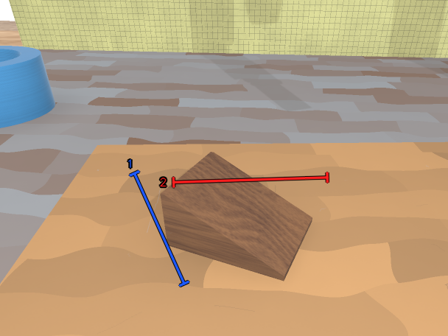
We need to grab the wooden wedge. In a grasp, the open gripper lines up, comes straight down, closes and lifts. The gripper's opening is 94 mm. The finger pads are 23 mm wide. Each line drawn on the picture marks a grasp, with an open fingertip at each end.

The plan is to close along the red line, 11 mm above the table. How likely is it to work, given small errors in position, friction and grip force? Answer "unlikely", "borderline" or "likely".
unlikely
